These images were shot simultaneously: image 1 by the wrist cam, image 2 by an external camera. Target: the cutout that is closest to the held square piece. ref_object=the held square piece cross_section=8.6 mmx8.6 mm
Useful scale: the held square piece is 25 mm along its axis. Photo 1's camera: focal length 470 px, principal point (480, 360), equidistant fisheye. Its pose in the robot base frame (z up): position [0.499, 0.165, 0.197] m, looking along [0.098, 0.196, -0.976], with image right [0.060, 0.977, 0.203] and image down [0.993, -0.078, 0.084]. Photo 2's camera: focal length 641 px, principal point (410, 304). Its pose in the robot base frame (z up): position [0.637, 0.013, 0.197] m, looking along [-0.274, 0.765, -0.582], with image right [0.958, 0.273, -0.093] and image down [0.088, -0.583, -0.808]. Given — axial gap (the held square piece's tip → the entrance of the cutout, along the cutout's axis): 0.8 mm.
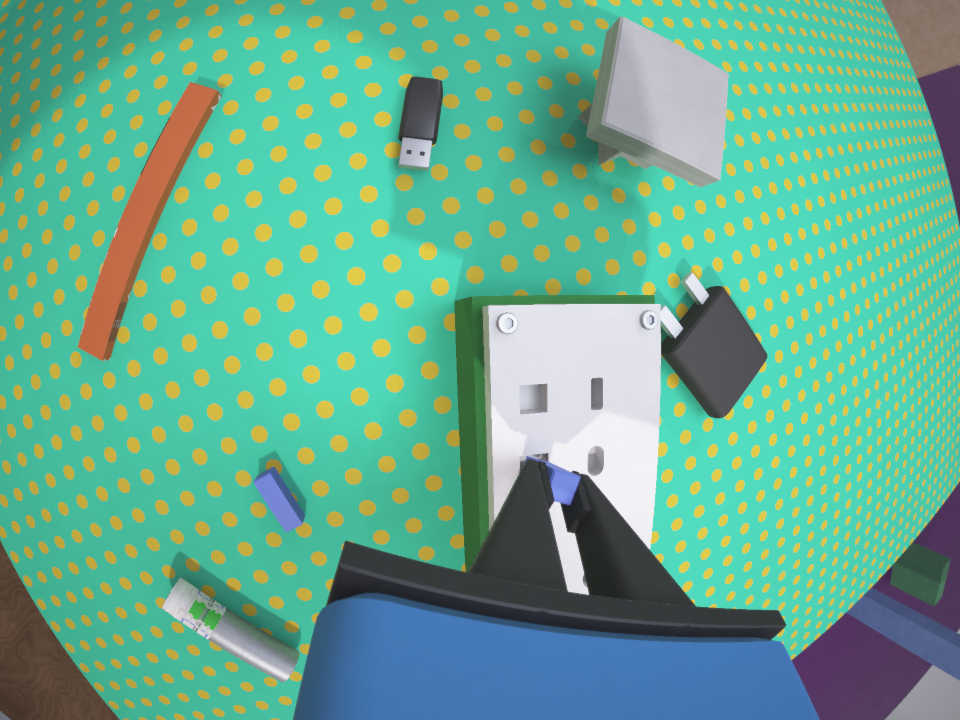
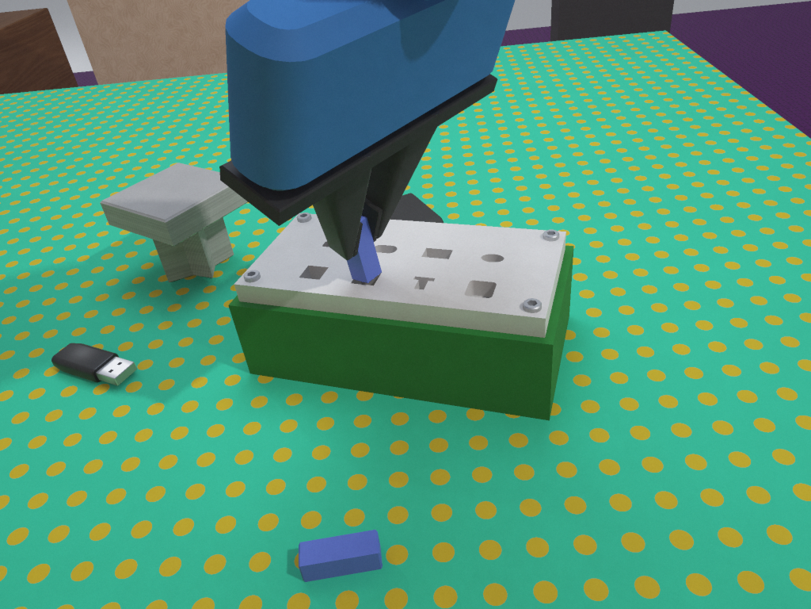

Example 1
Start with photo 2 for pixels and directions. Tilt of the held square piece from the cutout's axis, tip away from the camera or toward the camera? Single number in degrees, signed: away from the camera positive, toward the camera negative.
-3.6
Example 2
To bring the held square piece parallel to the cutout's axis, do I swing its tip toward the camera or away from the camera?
Away
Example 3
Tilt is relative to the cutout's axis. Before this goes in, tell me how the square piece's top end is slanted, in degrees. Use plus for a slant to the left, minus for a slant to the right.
+6.4°
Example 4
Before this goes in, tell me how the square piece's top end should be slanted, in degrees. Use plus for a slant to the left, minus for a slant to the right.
-6.4°
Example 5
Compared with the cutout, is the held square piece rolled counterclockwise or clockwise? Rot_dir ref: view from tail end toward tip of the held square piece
Clockwise
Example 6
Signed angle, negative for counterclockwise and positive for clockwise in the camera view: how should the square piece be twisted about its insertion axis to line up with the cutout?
-21.5°
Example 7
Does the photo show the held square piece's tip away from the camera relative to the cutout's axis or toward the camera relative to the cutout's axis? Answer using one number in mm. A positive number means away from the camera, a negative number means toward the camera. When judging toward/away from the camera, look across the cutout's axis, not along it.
-0.5
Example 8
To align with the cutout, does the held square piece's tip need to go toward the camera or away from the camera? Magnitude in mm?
Away, 0.5 mm
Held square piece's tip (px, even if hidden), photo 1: (534, 471)
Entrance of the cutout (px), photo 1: (534, 468)
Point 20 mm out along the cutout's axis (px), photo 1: (555, 489)
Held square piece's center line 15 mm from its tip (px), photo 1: (550, 480)
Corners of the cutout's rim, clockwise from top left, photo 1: (519, 456), (548, 452), (548, 481), (520, 484)
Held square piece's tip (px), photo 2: (367, 276)
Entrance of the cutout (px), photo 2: (366, 277)
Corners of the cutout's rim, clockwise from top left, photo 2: (359, 269), (382, 272), (373, 285), (350, 283)
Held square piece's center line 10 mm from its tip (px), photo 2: (361, 254)
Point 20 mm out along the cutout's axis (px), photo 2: (359, 233)
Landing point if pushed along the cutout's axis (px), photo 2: (367, 278)
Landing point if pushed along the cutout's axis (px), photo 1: (533, 470)
